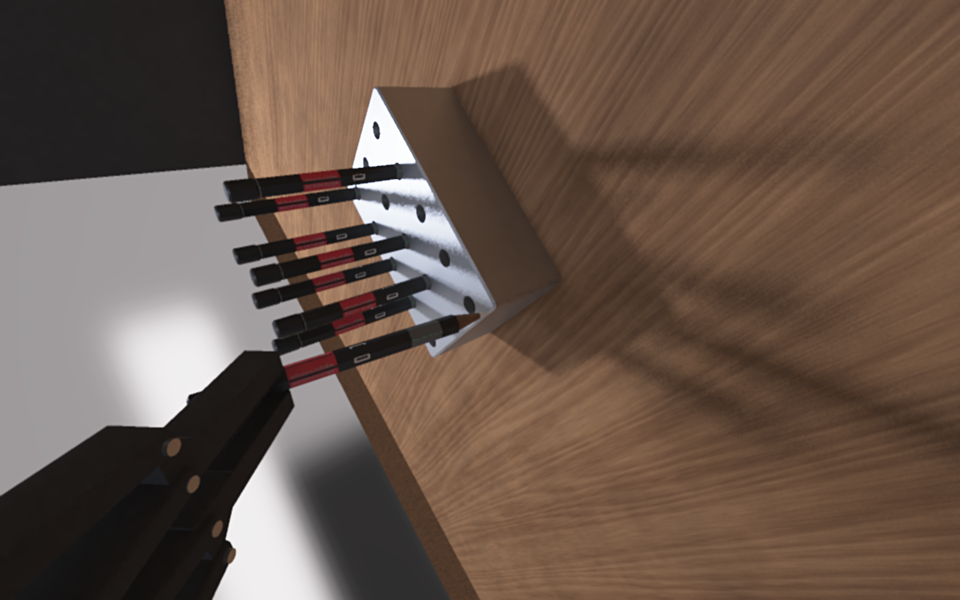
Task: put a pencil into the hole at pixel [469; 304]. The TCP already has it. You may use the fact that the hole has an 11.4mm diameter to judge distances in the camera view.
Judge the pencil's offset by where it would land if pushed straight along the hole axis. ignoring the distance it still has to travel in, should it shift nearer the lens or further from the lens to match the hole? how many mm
further from the lens, 13.8 mm

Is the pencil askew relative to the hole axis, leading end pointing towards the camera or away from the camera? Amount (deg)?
towards, 7°

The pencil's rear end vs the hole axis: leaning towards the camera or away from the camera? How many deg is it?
away, 7°

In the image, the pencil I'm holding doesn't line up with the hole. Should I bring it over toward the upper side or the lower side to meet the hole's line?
upper

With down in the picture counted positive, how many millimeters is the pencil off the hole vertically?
8.1 mm
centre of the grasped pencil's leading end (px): x=486, y=313
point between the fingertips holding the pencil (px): x=270, y=379
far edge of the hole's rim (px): x=464, y=307
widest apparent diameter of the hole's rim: 19 px
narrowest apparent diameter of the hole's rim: 11 px
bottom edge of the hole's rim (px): x=472, y=313
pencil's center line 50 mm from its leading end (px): x=402, y=340
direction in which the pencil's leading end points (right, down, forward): [0.85, -0.26, 0.46]
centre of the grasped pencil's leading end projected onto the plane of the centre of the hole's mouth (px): x=487, y=313
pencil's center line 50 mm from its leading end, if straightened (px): x=408, y=345
